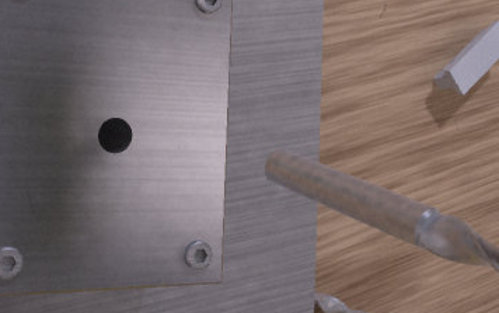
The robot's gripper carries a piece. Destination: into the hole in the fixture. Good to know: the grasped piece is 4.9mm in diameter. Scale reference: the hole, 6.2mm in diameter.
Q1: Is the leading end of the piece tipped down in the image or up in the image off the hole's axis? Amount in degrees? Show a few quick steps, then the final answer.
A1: Leading end at [275, 164]
30 mm back along its center line: [453, 239]
If it were straight, that would be at [416, 181]
The difference has a component of 54.6 px down in the image
At about 9.34 px/mm, that's 54.6 / 9.34 = 5.8 mm
Its back end leans asin(5.8 / 30) = 11° that way, so its leading end points up in the image
Answer: up, 11 degrees

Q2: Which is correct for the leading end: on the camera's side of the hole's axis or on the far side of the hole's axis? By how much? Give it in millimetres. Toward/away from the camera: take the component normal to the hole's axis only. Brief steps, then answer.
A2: Leading end at [275, 164], hole at [115, 135]
Gap along the axis ≈ 36.6 mm
Pushed straight in, it lands at [173, 152]
Its miss has a component of 60.0 px away from the camera
Scale that way ≈ 5.37 px/mm
Offset = 60.0 / 5.37 = 11.2 mm
Answer: far side, 11.2 mm

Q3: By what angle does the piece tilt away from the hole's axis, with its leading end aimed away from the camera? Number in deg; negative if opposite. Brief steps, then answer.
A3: If it were straight, the piece would be seen about 30° from end-on
It's seen about 45° from end-on
Its back end leans 45 - 30 = 15° away from the camera, so its leading end points towards the camera
Answer: -15
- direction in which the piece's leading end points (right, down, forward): [-0.61, -0.18, 0.77]
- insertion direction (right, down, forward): [-0.45, 0.04, 0.89]
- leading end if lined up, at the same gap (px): [204, 143]
